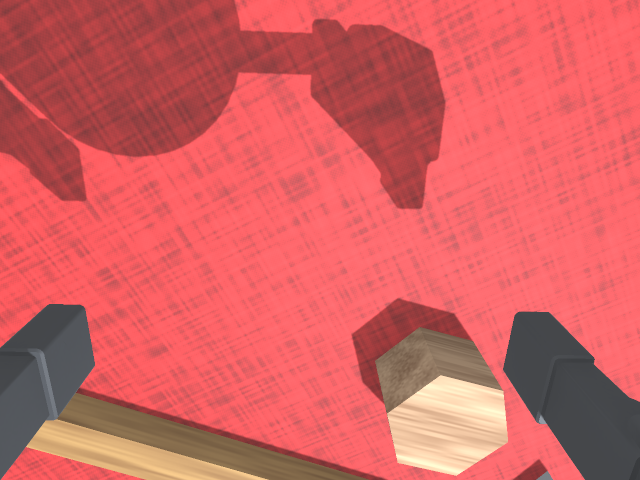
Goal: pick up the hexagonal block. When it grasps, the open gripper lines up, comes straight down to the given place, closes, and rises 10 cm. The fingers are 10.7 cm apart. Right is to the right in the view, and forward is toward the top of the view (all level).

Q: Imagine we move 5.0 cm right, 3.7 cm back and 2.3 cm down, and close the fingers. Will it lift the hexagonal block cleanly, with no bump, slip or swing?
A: No.
